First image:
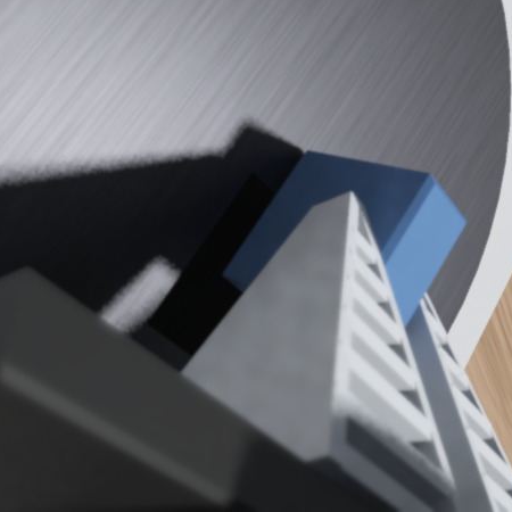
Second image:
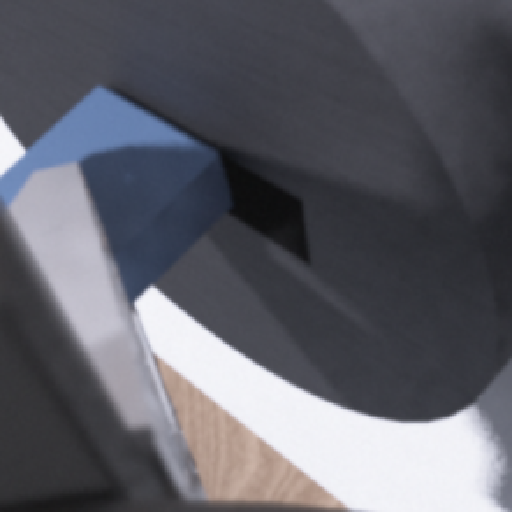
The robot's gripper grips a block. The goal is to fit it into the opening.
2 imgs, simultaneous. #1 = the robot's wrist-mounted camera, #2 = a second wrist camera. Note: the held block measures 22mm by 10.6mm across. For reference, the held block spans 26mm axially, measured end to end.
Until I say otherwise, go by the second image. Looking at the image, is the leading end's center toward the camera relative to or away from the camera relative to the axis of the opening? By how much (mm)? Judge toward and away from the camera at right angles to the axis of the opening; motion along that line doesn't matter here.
3 mm away
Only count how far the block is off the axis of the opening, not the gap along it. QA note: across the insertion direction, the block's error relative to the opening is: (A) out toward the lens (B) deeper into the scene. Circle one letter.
B
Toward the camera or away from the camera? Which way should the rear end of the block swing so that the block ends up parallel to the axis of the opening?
toward
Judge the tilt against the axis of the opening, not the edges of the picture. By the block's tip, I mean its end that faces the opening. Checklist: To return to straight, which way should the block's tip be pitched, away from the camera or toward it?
The tip should be pitched 2° away from the camera.
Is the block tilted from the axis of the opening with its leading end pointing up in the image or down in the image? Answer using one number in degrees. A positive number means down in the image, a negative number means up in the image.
-1
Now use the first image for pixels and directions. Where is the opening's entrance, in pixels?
(231, 271)
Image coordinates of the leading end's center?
(283, 230)
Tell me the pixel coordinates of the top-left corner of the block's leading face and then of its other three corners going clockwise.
(303, 157), (335, 192), (263, 303), (225, 271)
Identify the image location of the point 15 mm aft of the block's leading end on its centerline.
(353, 251)
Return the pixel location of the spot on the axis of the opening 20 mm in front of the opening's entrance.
(328, 311)
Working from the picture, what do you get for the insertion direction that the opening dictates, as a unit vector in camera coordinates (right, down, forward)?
[-0.70, -0.20, 0.69]
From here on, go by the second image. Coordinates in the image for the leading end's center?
(168, 139)
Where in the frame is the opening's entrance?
(227, 187)
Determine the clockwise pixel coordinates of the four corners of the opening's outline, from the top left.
(149, 111), (302, 199), (311, 266), (169, 176)
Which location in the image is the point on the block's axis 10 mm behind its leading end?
(115, 189)
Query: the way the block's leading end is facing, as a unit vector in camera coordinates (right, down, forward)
[0.72, -0.66, 0.22]
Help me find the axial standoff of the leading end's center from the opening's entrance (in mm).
0
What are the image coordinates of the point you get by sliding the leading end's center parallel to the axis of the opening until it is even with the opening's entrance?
(170, 138)
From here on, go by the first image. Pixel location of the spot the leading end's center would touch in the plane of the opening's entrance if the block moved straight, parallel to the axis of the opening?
(281, 229)
